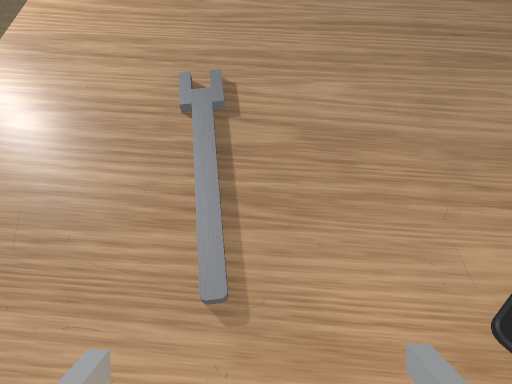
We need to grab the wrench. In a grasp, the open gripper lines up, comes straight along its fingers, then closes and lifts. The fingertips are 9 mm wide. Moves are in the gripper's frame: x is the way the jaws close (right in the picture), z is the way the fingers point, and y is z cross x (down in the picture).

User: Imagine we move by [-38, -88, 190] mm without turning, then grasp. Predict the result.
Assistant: It's held firmly, and lifts cleanly.

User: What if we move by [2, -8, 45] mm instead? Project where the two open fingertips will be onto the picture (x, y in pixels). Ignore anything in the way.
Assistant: [154, 292] and [368, 287]

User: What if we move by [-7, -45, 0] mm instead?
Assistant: [84, 227] and [383, 221]

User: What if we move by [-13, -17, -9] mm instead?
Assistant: [54, 323] and [373, 316]

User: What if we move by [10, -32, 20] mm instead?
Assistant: [154, 252] and [409, 247]

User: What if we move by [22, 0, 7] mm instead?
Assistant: [183, 348] and [458, 343]

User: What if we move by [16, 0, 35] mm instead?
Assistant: [182, 317] and [409, 312]
